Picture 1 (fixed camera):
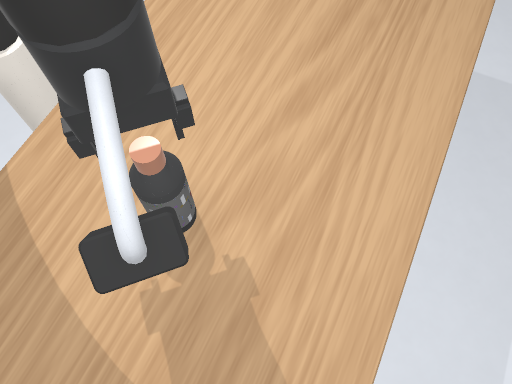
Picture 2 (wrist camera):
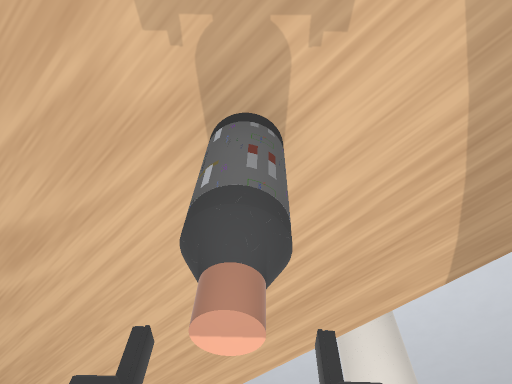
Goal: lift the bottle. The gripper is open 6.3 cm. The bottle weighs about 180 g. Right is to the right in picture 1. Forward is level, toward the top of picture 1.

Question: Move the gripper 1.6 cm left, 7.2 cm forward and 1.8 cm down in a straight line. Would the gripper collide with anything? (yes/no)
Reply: no
